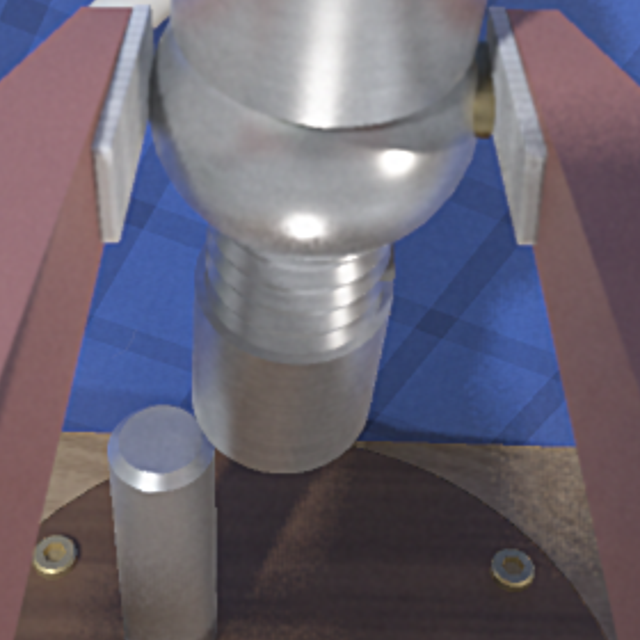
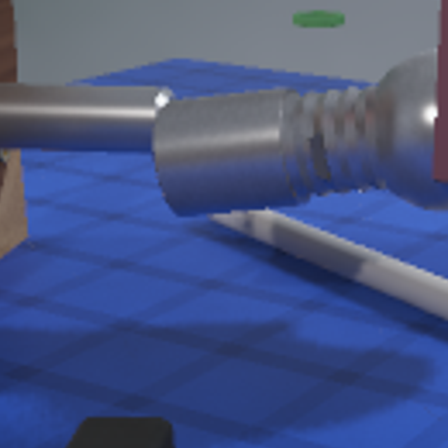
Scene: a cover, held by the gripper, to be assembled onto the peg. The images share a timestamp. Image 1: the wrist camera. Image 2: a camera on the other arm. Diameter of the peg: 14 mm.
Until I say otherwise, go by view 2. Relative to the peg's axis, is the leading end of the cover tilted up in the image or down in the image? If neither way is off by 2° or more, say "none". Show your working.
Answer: Leading end at [176, 159]
50 mm back along its center line: [422, 132]
If it were straight, that would be at [427, 166]
The difference has a component of 33.1 px up in the image
At about 5.07 px/mm, that's 33.1 / 5.07 = 6.5 mm
Its rear end leans asin(6.5 / 50) = 7° that way, so its leading end points down in the image
Final answer: down

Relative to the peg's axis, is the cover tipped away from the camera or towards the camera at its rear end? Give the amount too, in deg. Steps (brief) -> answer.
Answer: If it were straight, the cover would be seen about 73° from end-on
It's seen about 69° from end-on
Its rear end leans 73 - 69 = 4° towards the camera, so its leading end points away from the camera
Final answer: towards, 4°

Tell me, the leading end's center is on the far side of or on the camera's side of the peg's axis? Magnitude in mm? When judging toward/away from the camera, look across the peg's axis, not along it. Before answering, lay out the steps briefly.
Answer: View 2: leading end at [176, 159], peg at [172, 120]
View 1: leading end at [281, 392], peg at [160, 439]
Let g be the gap along the axis, d the offset away from view 2's camera, and s the offset downward in view 2
s ≈ 7.8 mm
In view 2 it looks 0.8 mm out along the axis: 0.96 g + 0.29 d = 0.8
In view 1 it looks 16.0 mm across the axis (right is positive): -0.92 d + 0.39 s = 16.0
Solving: g = 5.1 mm, d = -14.1 mm
Final answer: camera's side, 14.1 mm
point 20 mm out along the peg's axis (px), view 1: [155, 333]
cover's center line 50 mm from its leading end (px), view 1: [311, 132]
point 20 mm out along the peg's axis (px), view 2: [267, 123]
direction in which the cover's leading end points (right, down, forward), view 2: [-0.99, 0.10, 0.09]
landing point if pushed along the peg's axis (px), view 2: [150, 158]
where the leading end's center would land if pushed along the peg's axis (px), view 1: [280, 417]

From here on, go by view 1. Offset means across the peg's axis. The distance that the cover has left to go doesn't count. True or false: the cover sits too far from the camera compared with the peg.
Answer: True
